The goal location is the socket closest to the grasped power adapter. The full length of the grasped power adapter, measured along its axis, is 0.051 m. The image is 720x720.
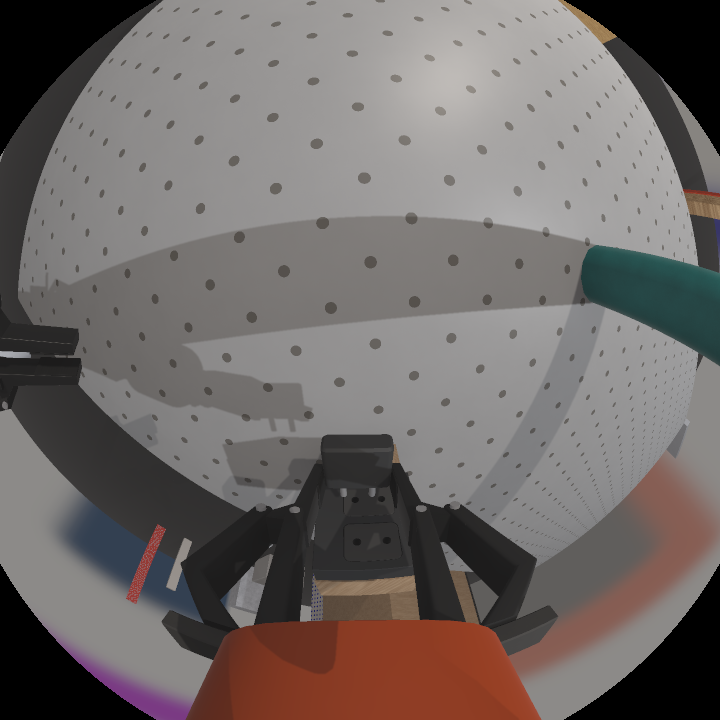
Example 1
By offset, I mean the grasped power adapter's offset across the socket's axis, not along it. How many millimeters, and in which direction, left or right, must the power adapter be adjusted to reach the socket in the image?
7 mm, right

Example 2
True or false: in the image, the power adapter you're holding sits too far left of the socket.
True

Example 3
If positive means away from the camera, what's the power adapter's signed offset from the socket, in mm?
-5 mm
